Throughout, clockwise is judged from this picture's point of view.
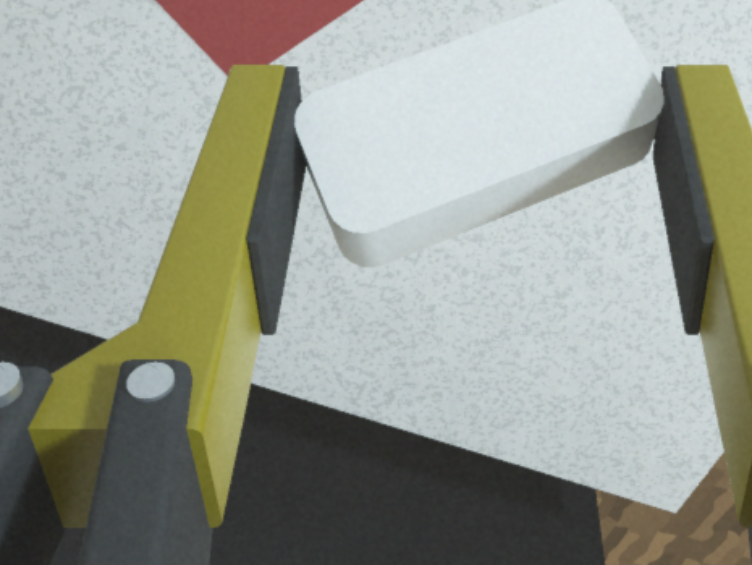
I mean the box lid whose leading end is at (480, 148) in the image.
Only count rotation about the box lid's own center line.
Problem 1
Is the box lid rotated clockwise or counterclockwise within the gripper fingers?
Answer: counterclockwise
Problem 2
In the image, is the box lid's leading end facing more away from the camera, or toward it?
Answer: away
